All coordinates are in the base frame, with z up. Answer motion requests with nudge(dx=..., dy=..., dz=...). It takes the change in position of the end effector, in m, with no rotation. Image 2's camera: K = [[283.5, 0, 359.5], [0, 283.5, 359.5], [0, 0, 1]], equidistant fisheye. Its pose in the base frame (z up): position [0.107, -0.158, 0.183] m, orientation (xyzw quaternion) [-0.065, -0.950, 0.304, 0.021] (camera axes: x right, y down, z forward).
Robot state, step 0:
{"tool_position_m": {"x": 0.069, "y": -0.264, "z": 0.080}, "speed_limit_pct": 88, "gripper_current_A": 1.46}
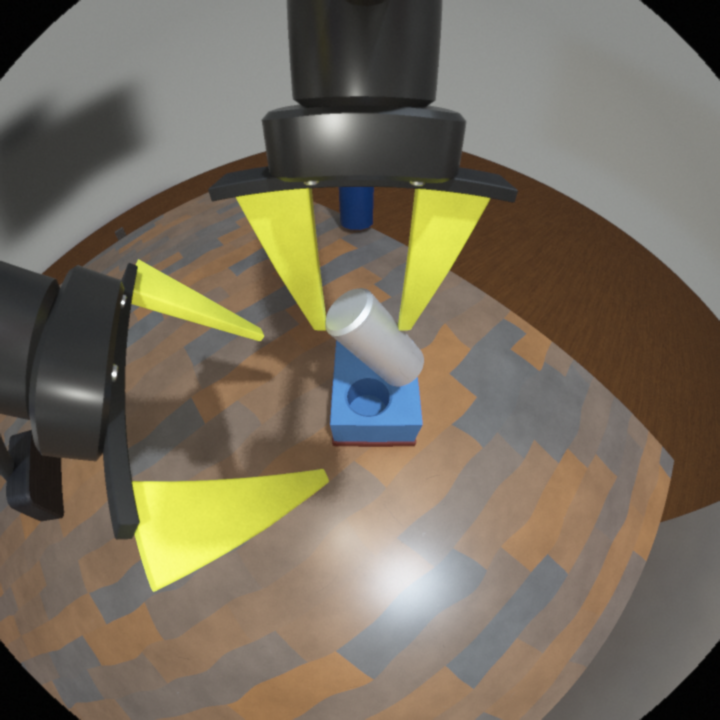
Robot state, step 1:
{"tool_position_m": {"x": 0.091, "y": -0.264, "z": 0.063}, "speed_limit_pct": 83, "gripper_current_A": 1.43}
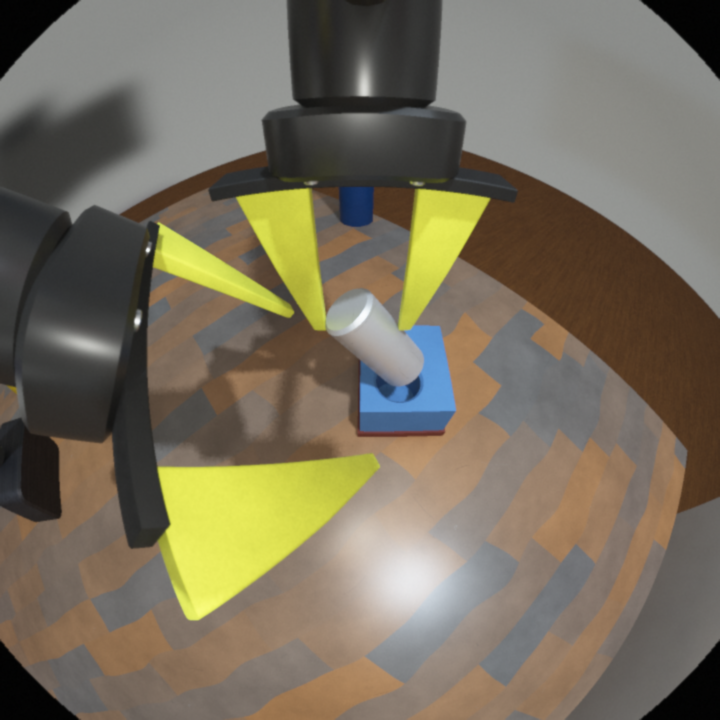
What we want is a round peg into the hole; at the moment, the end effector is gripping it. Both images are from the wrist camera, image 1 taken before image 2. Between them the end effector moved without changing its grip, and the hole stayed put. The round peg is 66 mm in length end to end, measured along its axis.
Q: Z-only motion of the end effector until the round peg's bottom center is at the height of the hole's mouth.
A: nudge(dx=0.000, dy=0.000, dz=-0.017)
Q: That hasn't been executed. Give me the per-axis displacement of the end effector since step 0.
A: {"x": 0.022, "y": 0.000, "z": -0.017}
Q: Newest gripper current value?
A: 1.43 A
